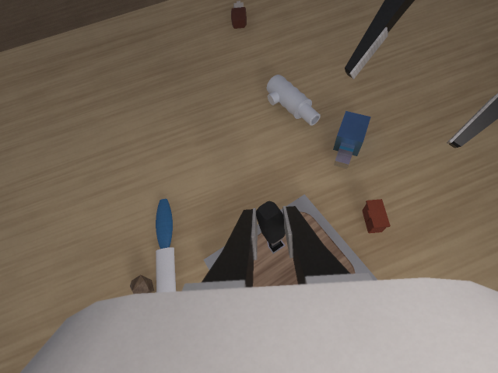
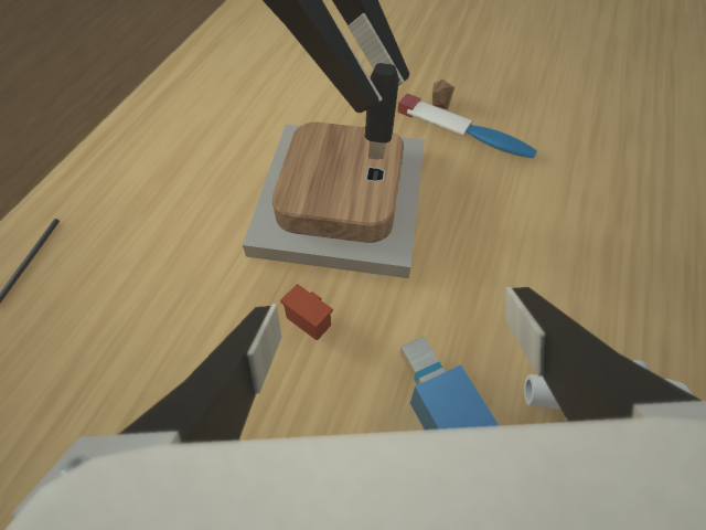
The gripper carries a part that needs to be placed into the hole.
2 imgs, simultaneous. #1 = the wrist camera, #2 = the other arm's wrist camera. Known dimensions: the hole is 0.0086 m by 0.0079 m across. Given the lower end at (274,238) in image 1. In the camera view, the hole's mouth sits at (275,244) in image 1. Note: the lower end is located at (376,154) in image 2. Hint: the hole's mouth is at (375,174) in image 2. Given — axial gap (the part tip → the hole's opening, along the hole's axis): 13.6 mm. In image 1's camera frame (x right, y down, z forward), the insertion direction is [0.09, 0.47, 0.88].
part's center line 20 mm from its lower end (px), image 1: (272,227)
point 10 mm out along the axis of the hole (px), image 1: (275,239)
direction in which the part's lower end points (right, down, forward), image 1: [0.15, 0.46, 0.88]
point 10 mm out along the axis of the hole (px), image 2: (376,160)
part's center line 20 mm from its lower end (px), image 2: (380,120)
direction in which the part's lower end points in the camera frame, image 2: [-0.04, 0.61, 0.79]
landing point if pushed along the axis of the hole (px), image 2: (375,174)
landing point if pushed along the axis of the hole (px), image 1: (274,244)
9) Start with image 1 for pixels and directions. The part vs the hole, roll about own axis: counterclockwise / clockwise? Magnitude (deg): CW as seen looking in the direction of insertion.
1° clockwise
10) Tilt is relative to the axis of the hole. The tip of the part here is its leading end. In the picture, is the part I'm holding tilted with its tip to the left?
No
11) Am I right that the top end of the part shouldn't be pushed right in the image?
No
